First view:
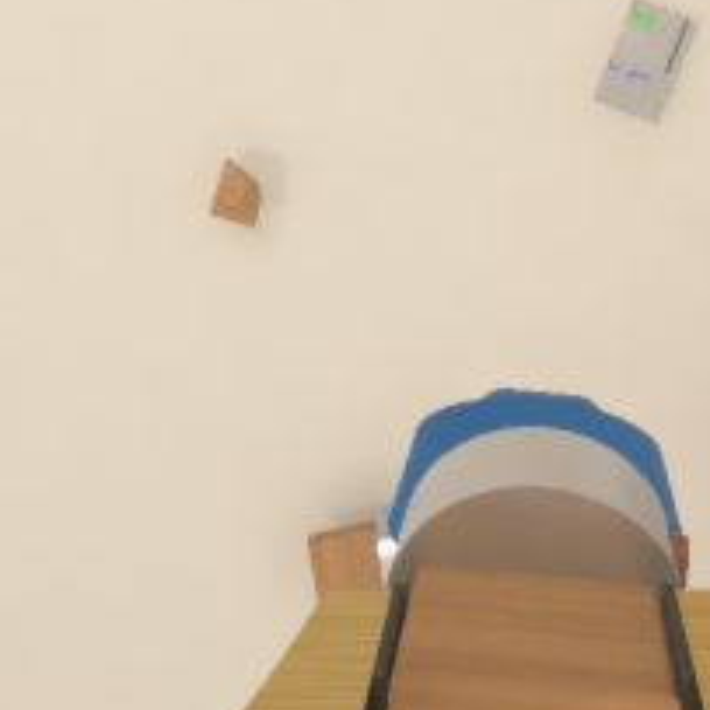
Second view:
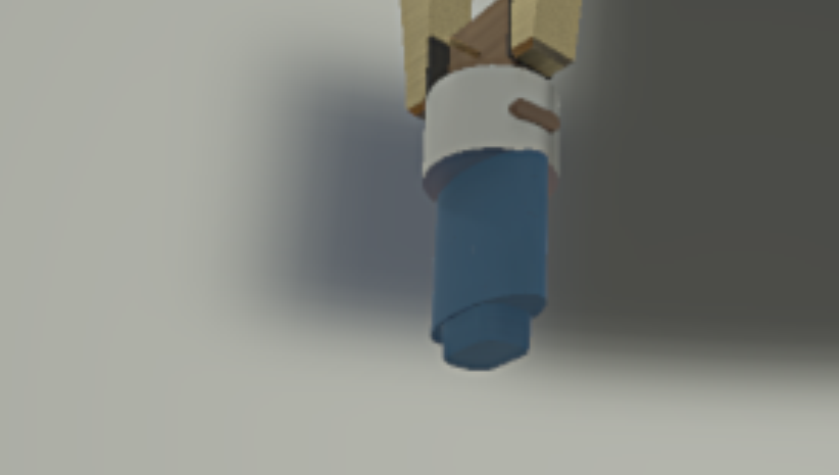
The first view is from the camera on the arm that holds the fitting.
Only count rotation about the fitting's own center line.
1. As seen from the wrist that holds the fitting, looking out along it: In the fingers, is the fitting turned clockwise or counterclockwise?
clockwise
